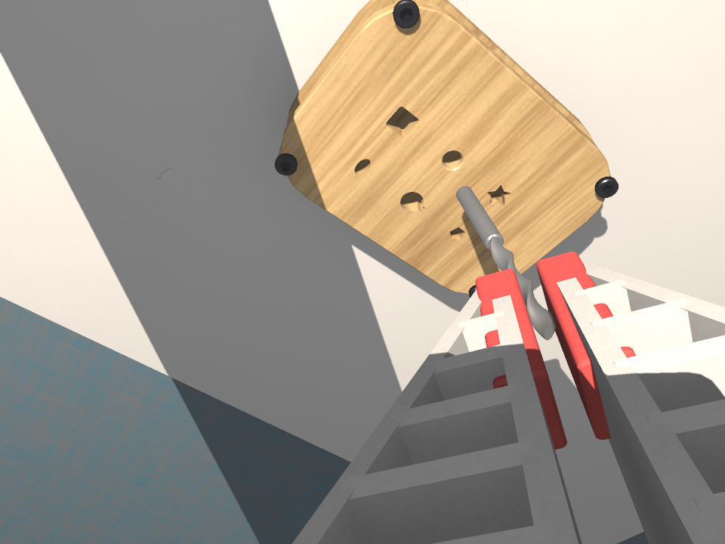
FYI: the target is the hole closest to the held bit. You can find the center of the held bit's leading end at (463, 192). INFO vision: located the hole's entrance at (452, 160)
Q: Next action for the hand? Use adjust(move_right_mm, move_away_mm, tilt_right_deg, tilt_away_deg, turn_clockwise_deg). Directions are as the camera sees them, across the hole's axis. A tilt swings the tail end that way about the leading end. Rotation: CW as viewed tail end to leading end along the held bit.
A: adjust(-0.8, -4.7, -9, 1, 0)
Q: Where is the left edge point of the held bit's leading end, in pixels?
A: (457, 194)
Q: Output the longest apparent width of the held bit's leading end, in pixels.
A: 14 px
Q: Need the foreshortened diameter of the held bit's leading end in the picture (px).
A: 11 px
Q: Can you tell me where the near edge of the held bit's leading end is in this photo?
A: (462, 187)
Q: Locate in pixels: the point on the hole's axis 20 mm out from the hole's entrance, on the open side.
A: (462, 202)
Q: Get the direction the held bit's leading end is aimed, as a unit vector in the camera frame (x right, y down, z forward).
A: [-0.14, -0.56, 0.81]
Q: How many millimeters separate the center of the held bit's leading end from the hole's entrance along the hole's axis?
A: 8.6 mm
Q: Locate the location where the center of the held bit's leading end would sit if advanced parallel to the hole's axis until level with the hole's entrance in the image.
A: (459, 175)
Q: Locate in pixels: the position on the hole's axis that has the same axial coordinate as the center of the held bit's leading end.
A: (456, 177)
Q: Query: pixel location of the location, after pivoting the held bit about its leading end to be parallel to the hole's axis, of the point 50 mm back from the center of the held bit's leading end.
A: (498, 335)
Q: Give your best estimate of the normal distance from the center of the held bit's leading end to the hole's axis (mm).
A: 4.8 mm
